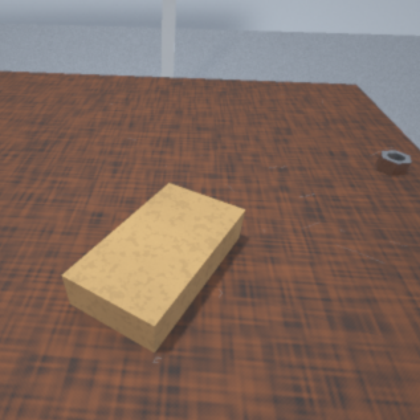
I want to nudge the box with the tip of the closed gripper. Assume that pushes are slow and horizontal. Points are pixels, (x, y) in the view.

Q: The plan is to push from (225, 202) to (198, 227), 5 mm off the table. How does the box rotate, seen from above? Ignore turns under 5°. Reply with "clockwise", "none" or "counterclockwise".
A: none
